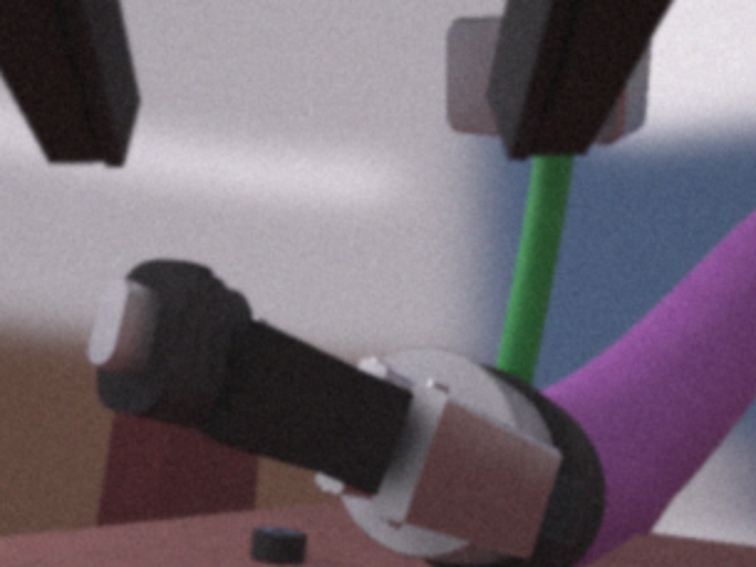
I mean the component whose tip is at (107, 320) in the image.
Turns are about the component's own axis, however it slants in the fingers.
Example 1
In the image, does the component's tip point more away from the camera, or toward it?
toward
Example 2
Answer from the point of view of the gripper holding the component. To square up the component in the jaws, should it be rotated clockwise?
no
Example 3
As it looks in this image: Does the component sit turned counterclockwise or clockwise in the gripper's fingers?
counterclockwise
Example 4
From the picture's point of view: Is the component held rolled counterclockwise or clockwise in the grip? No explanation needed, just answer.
counterclockwise
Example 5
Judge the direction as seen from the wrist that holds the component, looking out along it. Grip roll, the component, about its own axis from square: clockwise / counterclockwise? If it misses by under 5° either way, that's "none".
clockwise
